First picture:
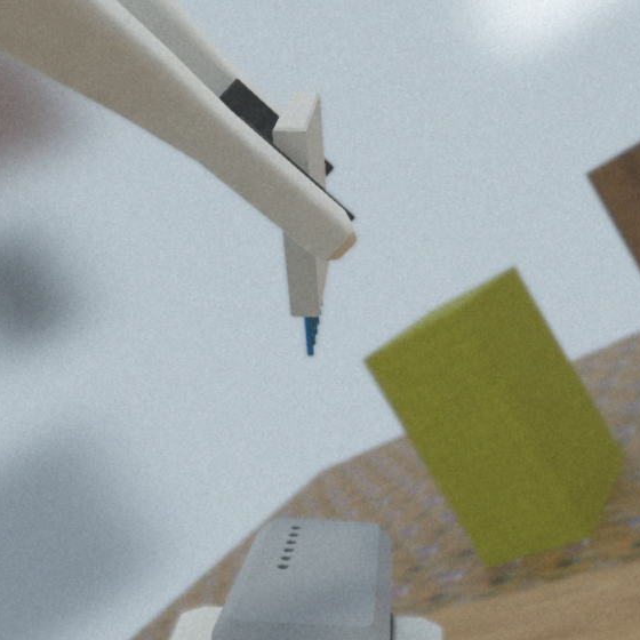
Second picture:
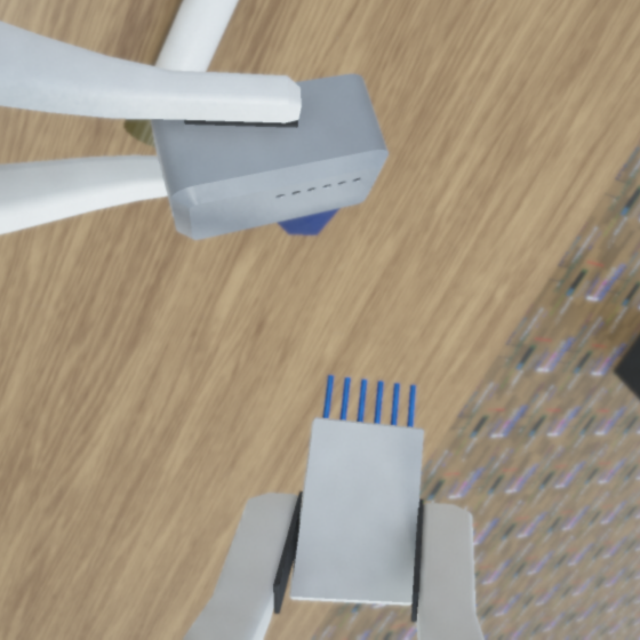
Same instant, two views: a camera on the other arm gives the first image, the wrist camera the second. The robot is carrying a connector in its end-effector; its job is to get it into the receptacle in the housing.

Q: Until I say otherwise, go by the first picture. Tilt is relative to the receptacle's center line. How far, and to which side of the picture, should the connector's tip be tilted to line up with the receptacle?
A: 7° to the left
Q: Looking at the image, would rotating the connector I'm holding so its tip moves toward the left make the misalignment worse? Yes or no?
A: No
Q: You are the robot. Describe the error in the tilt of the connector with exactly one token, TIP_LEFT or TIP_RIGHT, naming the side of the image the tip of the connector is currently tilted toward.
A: TIP_RIGHT
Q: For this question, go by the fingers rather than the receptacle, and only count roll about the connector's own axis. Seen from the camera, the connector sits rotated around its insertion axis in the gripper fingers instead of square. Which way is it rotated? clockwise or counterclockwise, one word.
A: clockwise
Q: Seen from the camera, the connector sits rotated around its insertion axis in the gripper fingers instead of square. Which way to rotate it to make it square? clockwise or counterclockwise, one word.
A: counterclockwise
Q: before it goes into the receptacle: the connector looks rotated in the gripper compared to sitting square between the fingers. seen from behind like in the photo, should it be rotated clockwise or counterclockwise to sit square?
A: counterclockwise
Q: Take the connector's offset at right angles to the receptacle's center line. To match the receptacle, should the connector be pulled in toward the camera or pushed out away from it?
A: Pushed out
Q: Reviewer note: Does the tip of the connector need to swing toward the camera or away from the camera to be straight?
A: The tip needs to swing 24° toward the camera.
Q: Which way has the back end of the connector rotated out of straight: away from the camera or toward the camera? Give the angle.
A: Toward the camera, 24°
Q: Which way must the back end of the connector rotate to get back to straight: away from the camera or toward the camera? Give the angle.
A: Away from the camera, 24°
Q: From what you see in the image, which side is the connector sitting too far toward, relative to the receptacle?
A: The right
